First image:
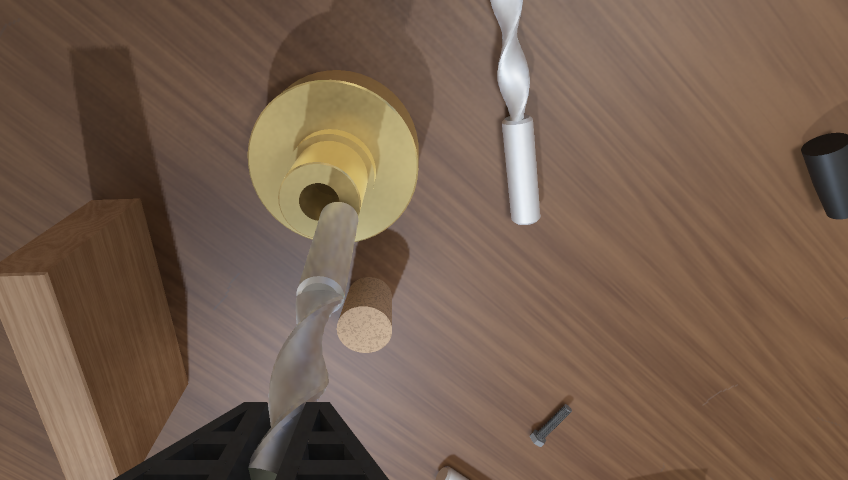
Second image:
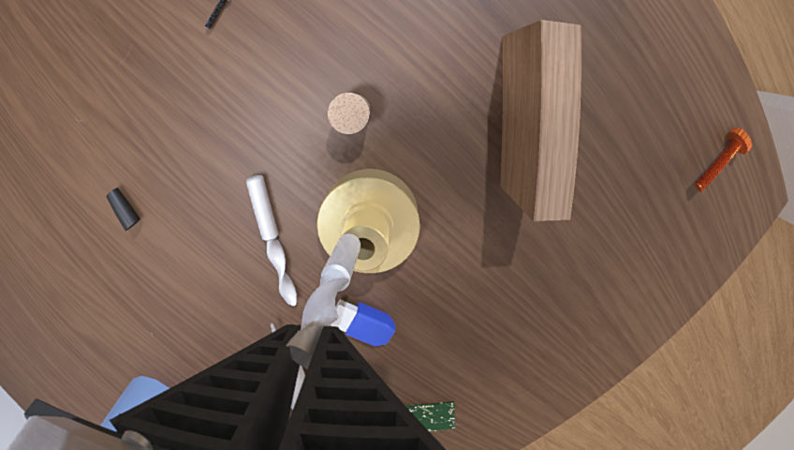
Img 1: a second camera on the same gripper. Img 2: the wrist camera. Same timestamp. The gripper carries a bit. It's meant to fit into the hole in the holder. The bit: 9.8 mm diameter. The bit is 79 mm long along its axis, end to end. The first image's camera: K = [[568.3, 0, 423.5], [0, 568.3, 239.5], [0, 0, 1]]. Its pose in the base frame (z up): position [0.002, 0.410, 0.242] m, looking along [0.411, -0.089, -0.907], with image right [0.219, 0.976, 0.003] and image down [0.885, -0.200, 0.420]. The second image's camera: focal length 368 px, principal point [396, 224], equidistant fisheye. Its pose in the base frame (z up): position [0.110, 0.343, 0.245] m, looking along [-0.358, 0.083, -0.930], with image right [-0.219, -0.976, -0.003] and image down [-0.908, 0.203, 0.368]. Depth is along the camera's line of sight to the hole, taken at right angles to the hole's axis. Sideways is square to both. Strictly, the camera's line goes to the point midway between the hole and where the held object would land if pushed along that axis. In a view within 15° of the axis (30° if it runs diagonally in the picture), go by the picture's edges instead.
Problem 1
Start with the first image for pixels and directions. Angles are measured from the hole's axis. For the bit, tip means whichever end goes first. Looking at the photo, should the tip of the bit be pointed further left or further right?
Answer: It should be pointed further right.
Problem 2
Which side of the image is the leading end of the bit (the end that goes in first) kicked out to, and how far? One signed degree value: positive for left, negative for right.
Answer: 3°
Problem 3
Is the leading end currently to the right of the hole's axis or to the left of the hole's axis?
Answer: Right
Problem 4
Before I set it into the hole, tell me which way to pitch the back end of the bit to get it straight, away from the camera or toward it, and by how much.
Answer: Toward the camera by 5°
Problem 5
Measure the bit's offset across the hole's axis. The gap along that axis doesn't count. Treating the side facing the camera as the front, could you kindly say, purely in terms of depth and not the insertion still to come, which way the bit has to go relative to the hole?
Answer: Toward the front
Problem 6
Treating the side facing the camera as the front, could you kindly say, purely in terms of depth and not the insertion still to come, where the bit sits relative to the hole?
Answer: Behind it
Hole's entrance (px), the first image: [319, 202]
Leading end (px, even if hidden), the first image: [339, 217]
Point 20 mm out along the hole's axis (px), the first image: [304, 234]
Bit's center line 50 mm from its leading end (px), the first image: [308, 346]
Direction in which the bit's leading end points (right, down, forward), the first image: [-0.01, -0.50, 0.86]
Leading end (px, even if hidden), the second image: [349, 244]
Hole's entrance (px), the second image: [362, 249]
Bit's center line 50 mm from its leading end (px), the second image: [326, 300]
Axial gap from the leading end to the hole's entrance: 2.2 mm
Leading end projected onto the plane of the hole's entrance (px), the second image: [349, 242]
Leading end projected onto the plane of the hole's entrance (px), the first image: [340, 213]
